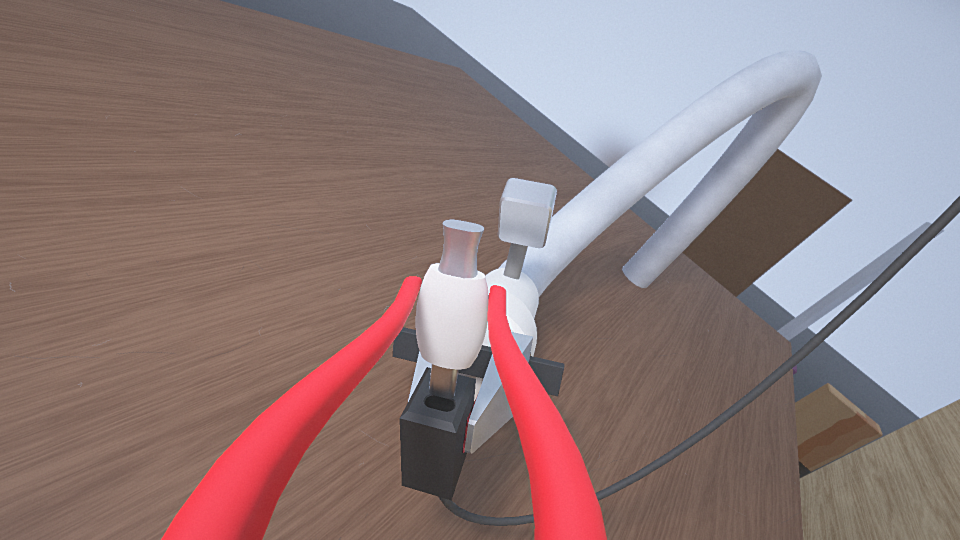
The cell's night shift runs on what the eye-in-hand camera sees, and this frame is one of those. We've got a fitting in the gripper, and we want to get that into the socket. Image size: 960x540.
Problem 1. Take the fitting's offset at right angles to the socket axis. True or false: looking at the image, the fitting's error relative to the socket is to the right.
True
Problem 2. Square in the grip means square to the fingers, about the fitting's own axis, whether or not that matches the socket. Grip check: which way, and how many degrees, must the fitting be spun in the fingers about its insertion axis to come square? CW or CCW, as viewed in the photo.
CCW 8.0°
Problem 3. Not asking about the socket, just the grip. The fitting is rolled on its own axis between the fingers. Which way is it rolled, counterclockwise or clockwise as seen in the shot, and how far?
Clockwise, 8.0°
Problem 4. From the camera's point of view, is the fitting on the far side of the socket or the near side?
The far side
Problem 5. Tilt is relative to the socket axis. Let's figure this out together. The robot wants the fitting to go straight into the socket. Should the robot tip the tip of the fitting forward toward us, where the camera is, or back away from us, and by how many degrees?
Back away from us, 6.4 degrees.
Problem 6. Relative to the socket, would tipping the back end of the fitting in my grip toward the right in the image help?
No
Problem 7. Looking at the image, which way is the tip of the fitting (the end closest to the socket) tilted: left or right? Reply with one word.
left
